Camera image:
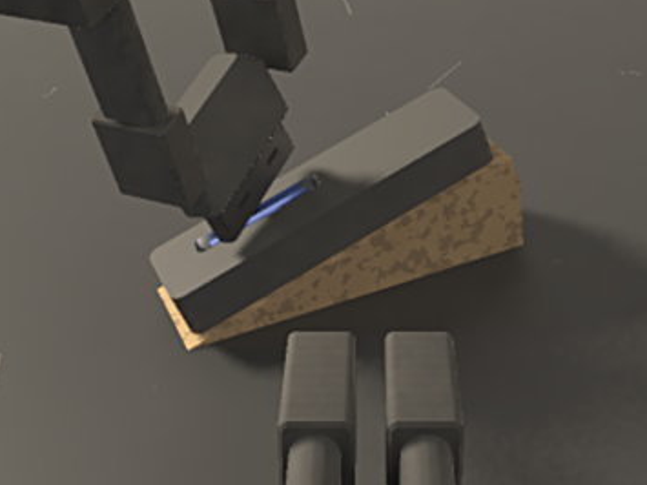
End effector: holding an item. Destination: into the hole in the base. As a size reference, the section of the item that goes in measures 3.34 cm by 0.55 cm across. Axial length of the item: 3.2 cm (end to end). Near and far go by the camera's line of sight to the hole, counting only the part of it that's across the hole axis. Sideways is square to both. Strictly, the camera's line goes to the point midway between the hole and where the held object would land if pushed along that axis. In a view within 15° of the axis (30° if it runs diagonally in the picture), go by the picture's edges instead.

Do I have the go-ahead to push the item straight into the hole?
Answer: Not yet. Swing the item's back end 3° right and 4° to the far side, pivoting on its leading end. Turn it 38° clockwise, as seen from its back end. Move the item 2.6 mm left and 1.1 mm to the near side. Then push it straight in.
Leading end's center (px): x=258, y=192
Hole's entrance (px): x=257, y=213
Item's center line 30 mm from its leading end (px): x=202, y=100
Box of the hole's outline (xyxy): [194, 175, 318, 252]
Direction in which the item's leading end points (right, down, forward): [0.37, 0.71, 0.60]
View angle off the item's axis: 55°
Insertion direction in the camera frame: [0.35, 0.77, 0.54]
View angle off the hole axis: 58°
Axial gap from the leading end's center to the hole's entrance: 4.3 mm
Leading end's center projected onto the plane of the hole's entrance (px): x=265, y=206
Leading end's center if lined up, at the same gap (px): x=250, y=199
